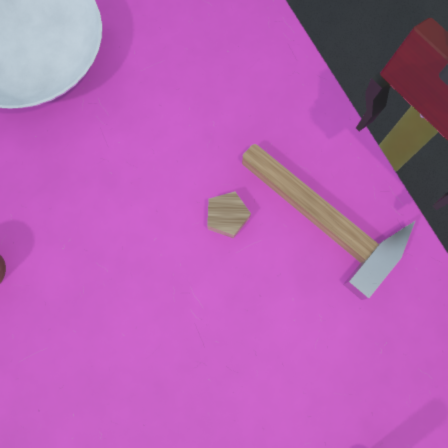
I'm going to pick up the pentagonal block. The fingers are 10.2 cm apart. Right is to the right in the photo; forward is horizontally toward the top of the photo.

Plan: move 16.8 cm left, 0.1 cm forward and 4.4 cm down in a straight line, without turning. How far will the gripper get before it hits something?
All the way
